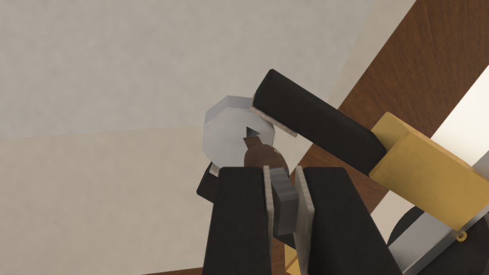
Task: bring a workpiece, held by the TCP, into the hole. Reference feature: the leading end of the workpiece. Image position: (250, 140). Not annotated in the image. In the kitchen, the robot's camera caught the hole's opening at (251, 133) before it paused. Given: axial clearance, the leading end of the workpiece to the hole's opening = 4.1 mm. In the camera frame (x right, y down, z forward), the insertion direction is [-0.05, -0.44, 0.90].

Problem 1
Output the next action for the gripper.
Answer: Swing the workpiece's tail end 10° to the left and 7° nearer to the camera, pivoting on its tip. Turn it 30° clockwise, as seen from its tail end. Shift the workpiece 0.8 mm to the right and 1.1 mm nearer to the camera. Then push it straight in.
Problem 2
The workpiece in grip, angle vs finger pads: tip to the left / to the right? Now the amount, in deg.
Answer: 15° left
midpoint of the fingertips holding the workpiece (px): (280, 196)
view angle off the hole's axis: 26°
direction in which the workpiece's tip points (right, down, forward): [-0.24, -0.51, 0.83]
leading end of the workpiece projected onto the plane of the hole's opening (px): (249, 136)
